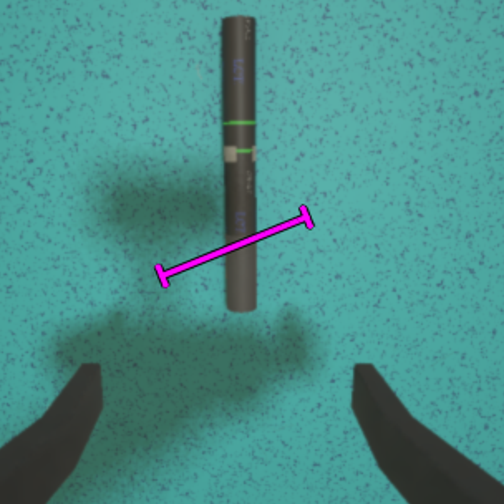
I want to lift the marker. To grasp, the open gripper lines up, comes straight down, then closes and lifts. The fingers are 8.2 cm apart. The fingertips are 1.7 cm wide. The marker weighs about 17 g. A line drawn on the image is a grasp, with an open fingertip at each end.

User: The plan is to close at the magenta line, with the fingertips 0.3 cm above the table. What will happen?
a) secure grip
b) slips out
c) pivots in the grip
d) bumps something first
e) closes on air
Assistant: a
